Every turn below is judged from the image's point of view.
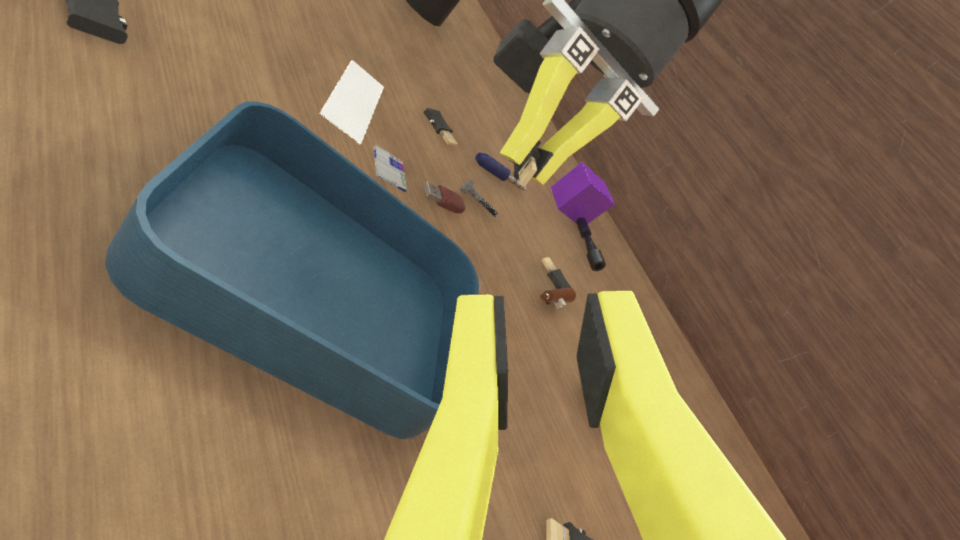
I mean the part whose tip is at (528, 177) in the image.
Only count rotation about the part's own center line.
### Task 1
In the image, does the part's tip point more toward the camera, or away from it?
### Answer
toward
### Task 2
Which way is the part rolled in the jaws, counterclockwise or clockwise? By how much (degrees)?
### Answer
counterclockwise, 12°
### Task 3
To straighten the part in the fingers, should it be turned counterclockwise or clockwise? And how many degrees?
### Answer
clockwise, 12°
